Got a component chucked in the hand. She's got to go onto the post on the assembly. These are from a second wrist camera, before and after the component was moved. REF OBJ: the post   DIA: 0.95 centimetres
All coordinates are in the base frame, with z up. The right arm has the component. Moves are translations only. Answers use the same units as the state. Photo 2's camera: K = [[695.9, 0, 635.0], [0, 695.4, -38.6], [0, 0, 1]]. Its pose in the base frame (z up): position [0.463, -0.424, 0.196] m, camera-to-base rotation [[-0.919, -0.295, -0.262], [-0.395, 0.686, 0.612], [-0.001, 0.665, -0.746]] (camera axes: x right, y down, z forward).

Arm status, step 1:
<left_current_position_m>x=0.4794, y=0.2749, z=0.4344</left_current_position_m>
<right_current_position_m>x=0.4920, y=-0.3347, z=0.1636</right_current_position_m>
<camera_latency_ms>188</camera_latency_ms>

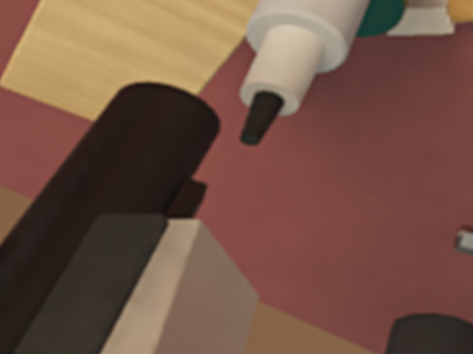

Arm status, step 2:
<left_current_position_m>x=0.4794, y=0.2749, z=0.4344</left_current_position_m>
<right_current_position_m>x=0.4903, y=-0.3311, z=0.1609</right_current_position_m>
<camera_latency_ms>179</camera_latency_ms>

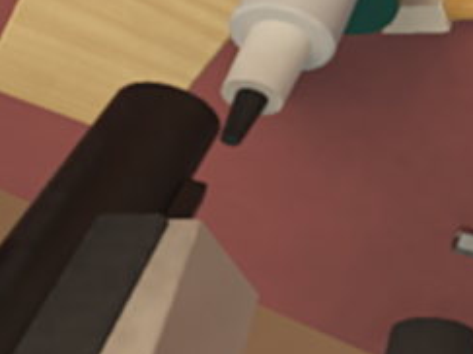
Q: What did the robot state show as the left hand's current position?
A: x=0.4794, y=0.2749, z=0.4344

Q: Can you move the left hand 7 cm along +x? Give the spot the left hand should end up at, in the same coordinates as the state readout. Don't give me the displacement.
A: x=0.5494, y=0.2749, z=0.4344

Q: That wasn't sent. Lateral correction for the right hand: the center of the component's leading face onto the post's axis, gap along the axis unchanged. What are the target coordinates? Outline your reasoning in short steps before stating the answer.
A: Now at x=0.4903, y=-0.3311, z=0.1609
Move by x=-0.0073, y=0.0051, z=0.0000
x: 0.4903 - 0.0073 = 0.4830
y: -0.3311 + 0.0051 = -0.3260
z: 0.1609 + 0.0000 = 0.1609
=> x=0.4830, y=-0.3260, z=0.1609
